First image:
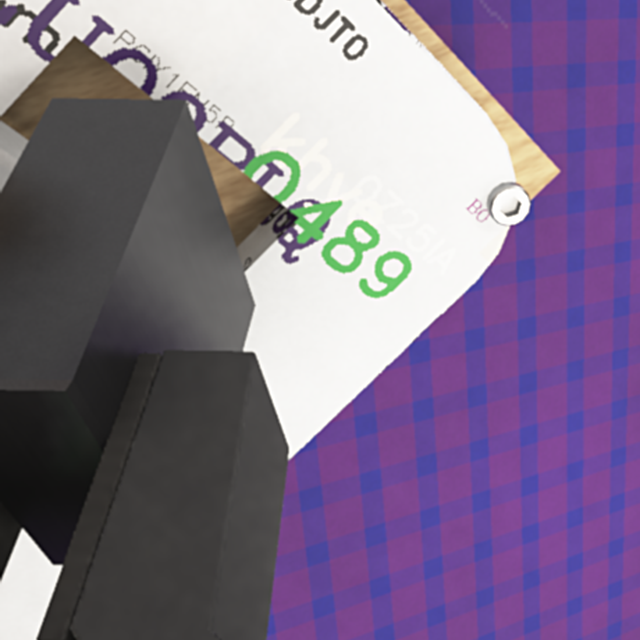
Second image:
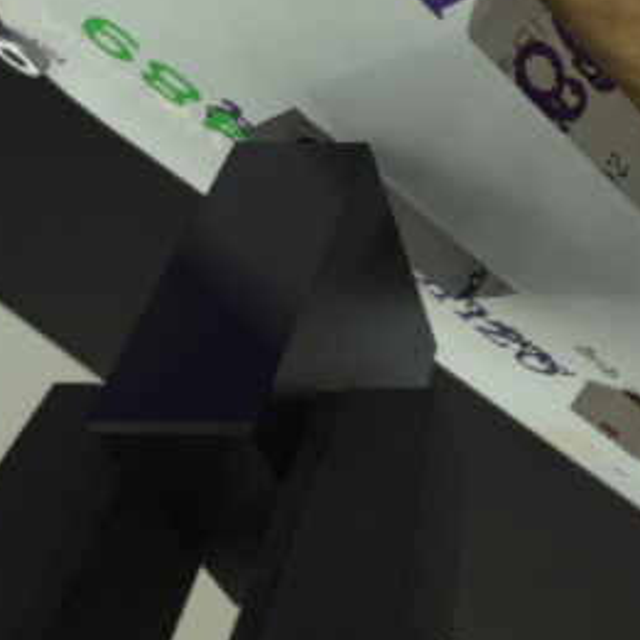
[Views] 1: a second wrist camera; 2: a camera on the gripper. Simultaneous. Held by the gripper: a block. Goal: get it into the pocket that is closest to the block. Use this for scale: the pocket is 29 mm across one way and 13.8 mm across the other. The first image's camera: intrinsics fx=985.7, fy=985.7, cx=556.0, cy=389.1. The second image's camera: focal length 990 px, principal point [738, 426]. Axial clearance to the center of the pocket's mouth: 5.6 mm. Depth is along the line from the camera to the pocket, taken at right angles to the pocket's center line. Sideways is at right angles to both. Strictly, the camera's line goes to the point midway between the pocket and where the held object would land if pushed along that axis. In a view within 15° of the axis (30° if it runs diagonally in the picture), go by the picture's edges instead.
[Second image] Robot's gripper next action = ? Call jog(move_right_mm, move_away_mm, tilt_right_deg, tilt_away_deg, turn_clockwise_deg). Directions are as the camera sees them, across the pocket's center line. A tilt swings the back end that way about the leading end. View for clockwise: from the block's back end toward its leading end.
jog(1.2, 0.4, -8, 25, -36)

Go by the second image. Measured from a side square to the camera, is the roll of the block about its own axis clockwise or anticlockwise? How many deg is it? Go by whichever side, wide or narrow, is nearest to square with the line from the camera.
30° anticlockwise

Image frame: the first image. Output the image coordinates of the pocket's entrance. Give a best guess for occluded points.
[153, 180]

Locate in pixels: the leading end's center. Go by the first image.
[166, 208]

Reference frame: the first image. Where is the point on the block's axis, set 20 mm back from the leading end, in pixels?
[109, 355]

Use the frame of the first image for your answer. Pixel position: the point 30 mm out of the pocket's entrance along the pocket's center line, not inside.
[169, 318]

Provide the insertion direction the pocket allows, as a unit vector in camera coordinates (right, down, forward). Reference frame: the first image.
[-0.36, -0.55, 0.76]

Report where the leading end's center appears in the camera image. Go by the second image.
[348, 250]

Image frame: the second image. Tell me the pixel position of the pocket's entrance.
[385, 216]

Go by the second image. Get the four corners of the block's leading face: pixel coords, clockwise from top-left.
[245, 142], [366, 144], [432, 339], [333, 337]

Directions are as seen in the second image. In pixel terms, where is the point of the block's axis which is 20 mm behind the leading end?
[292, 398]

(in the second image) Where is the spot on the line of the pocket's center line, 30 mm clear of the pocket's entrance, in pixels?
[228, 460]

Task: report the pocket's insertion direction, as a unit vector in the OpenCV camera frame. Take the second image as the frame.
[0.38, -0.86, 0.35]

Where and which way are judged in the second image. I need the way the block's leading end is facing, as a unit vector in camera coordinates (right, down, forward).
[0.01, -0.78, 0.62]

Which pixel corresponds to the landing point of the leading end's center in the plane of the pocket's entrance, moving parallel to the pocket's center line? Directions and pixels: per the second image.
[375, 208]

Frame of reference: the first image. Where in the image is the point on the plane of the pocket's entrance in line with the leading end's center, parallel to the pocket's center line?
[163, 187]

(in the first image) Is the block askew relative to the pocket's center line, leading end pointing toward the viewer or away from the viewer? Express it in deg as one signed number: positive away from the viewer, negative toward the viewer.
-19
